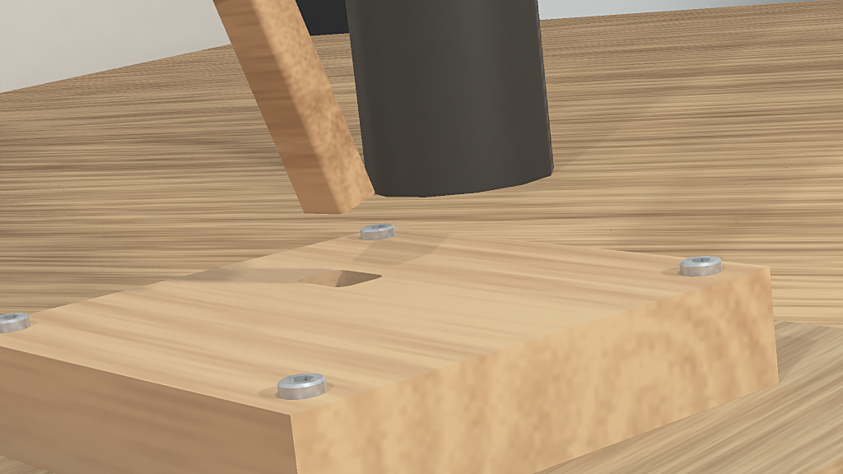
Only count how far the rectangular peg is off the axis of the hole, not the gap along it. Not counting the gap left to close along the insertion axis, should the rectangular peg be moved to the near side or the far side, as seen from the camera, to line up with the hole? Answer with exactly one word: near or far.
far
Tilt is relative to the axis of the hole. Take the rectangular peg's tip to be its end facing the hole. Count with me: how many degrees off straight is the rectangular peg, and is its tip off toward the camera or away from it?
8 degrees, away from the camera.
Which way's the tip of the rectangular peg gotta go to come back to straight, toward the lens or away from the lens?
Toward
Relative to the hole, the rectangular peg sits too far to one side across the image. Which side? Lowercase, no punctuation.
right
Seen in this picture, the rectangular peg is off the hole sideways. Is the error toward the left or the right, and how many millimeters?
Toward the right, 1.0 mm
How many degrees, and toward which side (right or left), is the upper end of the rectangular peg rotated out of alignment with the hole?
15° to the left
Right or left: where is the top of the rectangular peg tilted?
left
